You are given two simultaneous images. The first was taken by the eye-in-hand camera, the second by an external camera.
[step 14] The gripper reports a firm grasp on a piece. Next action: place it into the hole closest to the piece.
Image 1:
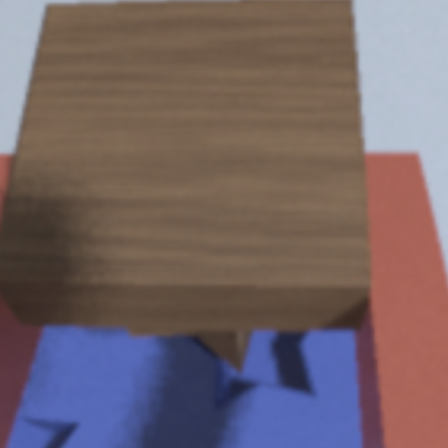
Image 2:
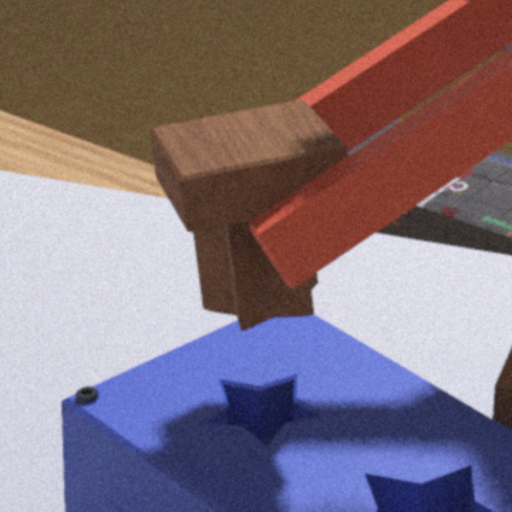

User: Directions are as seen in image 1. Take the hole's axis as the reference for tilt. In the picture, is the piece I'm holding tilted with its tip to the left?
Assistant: Yes
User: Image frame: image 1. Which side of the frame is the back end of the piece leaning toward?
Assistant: Right
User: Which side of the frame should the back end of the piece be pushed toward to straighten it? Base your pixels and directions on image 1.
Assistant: Left
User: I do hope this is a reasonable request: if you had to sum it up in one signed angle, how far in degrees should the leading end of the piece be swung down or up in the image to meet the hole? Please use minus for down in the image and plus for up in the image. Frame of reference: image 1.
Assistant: +5°
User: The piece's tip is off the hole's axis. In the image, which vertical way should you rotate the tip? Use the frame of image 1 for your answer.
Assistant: Up
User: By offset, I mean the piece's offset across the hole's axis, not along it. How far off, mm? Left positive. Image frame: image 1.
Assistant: 1.2 mm
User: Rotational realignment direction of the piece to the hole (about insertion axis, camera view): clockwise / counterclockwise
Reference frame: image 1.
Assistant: counterclockwise
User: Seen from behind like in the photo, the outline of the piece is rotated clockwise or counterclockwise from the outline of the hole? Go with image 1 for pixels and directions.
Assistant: clockwise
